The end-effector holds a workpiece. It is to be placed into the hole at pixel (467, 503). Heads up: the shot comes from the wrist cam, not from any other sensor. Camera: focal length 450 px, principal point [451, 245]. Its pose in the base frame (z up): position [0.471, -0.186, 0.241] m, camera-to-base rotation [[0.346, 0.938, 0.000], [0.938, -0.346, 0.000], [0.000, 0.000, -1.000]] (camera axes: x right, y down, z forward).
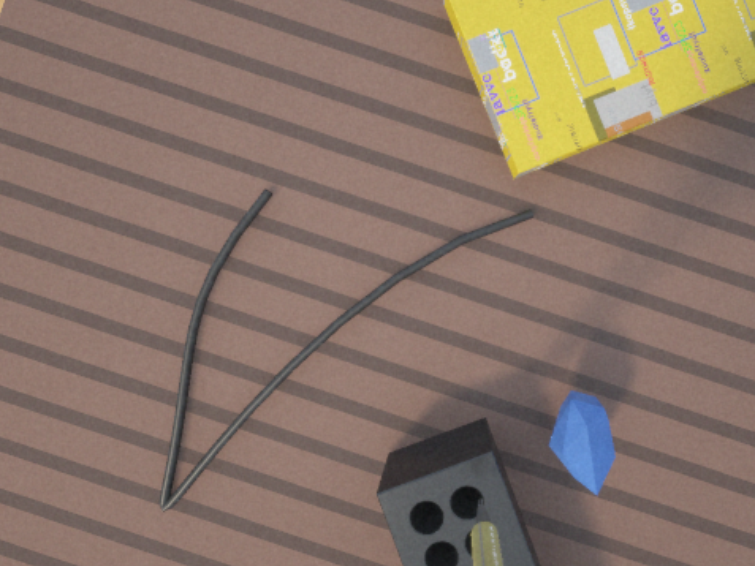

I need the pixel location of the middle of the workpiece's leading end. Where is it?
[480, 499]

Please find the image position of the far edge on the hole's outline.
[468, 520]

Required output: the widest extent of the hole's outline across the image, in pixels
34

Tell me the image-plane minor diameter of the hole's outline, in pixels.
33

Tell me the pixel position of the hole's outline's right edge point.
[484, 501]

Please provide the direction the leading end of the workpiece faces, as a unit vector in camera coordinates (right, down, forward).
[0.00, 0.00, 1.00]

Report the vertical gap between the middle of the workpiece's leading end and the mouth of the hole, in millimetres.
8.5

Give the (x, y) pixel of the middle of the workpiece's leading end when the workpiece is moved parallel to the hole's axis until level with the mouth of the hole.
[479, 488]

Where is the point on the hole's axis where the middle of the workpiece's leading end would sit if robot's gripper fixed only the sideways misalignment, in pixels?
[467, 514]

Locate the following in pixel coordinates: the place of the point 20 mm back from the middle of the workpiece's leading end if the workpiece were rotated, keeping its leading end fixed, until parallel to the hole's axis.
[484, 529]

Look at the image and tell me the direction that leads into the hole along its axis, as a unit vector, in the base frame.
[0.00, 0.00, -1.00]

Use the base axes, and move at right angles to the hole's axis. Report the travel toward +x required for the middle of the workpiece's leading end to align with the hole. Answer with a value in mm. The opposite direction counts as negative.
4.3

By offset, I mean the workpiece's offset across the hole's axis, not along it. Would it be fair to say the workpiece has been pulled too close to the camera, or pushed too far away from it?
pulled

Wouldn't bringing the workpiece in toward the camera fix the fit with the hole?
No

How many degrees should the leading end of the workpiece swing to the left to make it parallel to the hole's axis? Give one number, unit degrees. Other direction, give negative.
0

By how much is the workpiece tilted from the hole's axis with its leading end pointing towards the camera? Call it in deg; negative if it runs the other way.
0

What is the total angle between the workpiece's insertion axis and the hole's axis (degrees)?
0
